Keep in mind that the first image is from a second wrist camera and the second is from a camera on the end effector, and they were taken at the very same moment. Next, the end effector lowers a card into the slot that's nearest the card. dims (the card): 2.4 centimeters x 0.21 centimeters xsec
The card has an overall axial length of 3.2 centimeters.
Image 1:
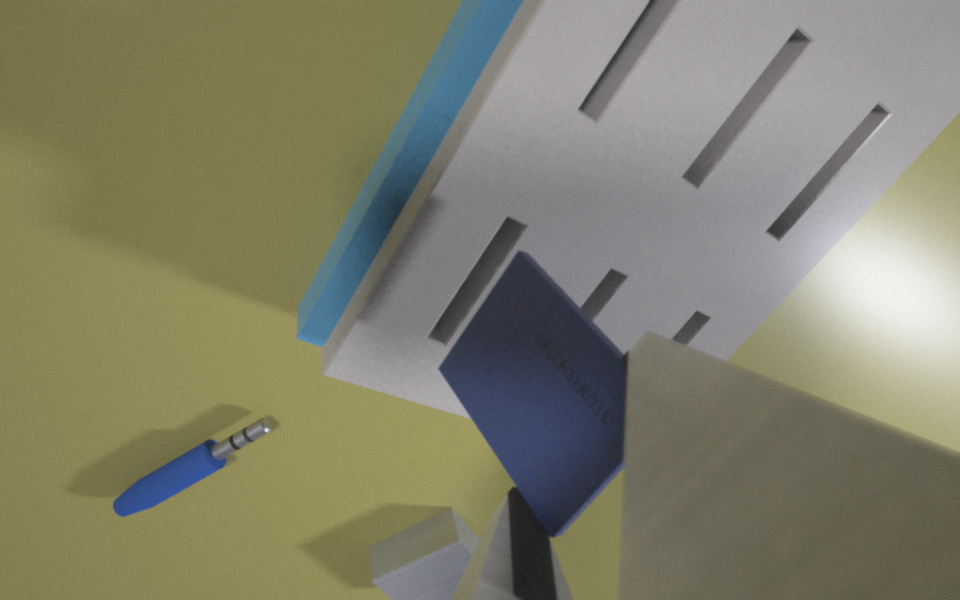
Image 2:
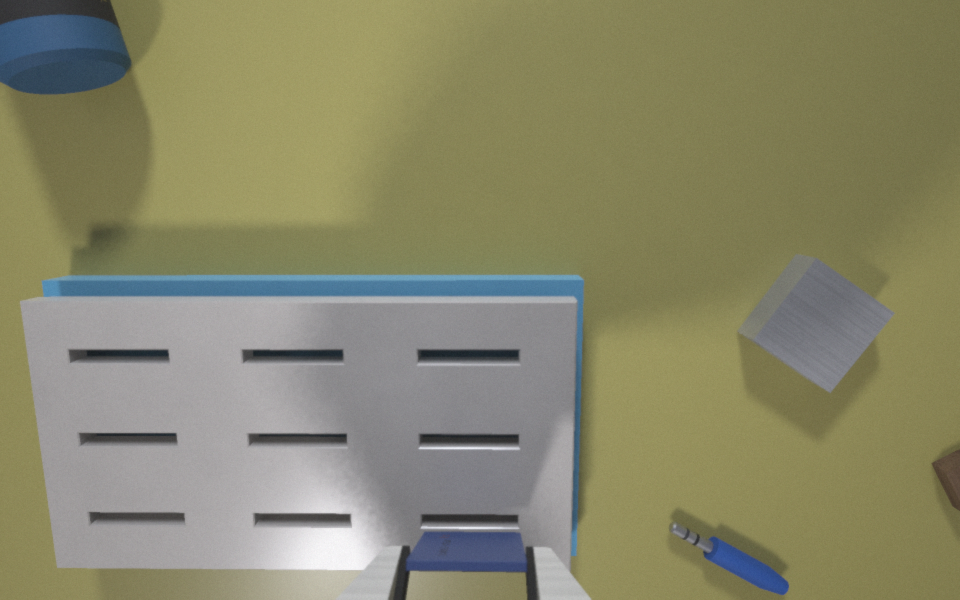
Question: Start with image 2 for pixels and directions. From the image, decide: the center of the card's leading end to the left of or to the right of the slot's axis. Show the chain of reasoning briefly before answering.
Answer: Leading end at (472, 536), slot at (469, 521)
Gap along the axis ≈ 6.8 mm
Pushed straight in, it lands at (473, 521)
Its miss has a component of 3.5 px right
Scale that way ≈ 3.82 px/mm
Offset = 3.5 / 3.82 = 0.9 mm
Answer: Right
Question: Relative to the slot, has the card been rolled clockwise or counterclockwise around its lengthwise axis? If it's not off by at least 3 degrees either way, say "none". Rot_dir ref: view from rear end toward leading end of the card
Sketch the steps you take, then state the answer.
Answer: Across its leading end, its midline runs from (424, 535) to (520, 536)
Matched to the slot, that would run from (424, 535) to (520, 536)
So it's rolled about 0°
Answer: none
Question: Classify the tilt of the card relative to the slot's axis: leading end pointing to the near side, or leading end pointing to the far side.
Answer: Far side
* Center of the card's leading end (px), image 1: (480, 312)
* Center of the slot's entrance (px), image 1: (474, 284)
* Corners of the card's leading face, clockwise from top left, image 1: (517, 249), (526, 251), (446, 368), (437, 367)
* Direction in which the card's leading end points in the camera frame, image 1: [-0.51, -0.63, 0.59]
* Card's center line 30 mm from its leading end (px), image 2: (466, 564)
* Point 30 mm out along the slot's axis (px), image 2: (464, 597)
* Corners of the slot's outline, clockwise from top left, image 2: (421, 514), (518, 515), (518, 528), (421, 527)
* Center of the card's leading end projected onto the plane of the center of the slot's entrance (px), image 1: (471, 288)
